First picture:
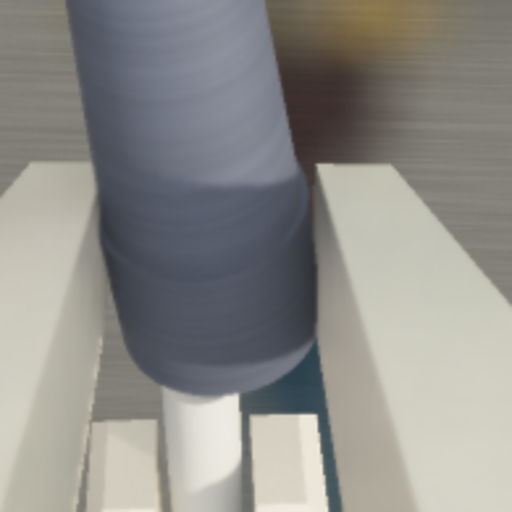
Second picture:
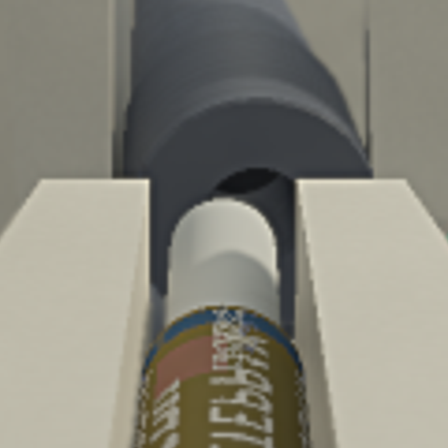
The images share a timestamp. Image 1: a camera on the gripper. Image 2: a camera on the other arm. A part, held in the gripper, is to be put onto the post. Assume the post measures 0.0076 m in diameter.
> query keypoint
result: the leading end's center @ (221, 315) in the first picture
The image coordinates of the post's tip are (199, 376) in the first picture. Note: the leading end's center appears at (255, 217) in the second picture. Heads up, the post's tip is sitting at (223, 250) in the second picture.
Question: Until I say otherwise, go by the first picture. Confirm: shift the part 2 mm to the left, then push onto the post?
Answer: No. Tilt the part's tail end 5.1° to the right and 6.7° away from the viewer, pivoting on its leading end. Then make that move, and slide it straight on.
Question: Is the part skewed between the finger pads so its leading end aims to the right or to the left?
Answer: Right
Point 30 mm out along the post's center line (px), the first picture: (183, 124)
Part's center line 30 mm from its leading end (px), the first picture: (178, 76)
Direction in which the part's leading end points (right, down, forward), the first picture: [0.14, 0.80, 0.59]
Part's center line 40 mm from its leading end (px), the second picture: (213, 37)
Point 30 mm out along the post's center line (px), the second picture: (223, 135)
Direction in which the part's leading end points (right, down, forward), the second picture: [0.09, 0.26, -0.96]
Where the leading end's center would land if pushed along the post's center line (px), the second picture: (257, 250)
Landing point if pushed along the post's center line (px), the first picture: (224, 374)
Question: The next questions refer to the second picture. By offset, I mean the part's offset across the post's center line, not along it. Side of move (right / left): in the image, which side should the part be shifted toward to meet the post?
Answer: Left
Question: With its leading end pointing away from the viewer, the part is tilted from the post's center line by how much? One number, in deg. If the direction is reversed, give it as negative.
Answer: 6.9
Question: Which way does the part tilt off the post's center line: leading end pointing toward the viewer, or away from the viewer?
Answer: Away
